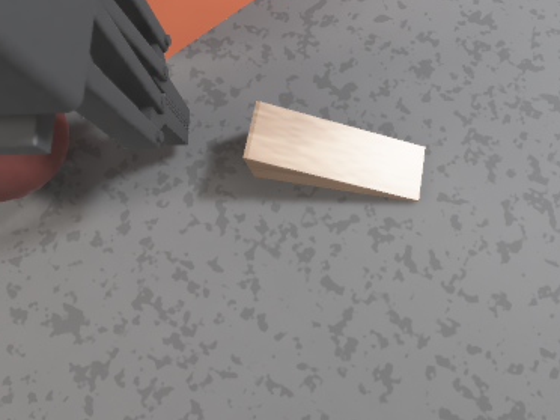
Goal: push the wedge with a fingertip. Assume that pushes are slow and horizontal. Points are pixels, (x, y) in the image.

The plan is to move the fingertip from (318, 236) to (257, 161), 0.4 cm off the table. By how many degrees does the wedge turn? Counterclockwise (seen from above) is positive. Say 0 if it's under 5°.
-23

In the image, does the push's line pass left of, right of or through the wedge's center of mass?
Left of it
